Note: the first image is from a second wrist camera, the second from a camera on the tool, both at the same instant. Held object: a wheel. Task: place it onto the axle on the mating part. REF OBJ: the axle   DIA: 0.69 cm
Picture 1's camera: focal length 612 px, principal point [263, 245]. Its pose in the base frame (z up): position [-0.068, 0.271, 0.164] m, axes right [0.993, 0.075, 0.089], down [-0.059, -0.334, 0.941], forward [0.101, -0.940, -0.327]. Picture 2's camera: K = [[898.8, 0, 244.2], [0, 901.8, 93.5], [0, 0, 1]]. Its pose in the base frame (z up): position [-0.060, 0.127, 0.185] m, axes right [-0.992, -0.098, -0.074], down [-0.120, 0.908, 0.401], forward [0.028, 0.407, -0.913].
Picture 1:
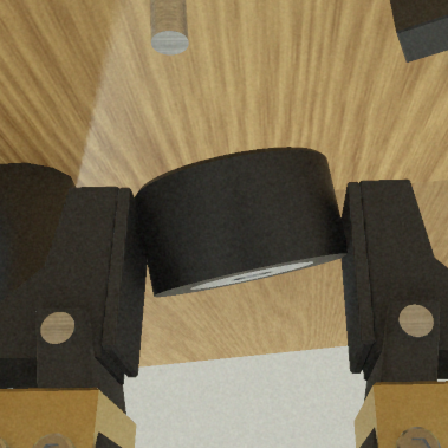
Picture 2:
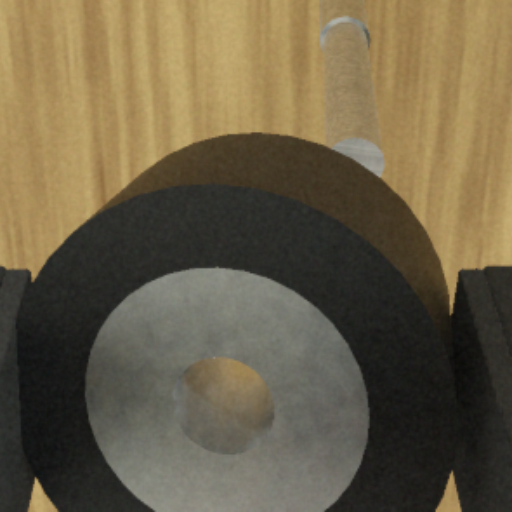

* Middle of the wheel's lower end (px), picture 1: [231, 177]
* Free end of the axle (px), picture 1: [170, 43]
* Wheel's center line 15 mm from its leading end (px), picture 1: [249, 264]
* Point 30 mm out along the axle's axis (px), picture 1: [177, 192]
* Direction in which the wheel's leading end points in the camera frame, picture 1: [-0.21, -0.97, 0.10]
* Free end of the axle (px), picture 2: [354, 164]
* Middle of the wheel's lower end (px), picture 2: [263, 309]
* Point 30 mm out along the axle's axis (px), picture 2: [368, 327]
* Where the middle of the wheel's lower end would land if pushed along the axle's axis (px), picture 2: [276, 161]
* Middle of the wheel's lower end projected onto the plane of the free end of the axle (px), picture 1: [219, 38]

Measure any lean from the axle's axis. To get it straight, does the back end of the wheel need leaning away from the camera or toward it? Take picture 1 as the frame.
Toward the camera

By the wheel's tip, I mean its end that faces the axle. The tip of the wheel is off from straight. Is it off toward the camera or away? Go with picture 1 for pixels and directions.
toward

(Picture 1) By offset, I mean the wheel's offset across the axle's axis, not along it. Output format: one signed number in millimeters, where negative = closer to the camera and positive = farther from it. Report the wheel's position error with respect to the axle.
-0.8

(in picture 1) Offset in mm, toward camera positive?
0.8 mm

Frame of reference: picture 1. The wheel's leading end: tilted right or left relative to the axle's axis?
Left

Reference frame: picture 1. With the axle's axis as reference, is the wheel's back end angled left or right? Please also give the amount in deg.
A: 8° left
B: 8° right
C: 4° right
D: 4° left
B
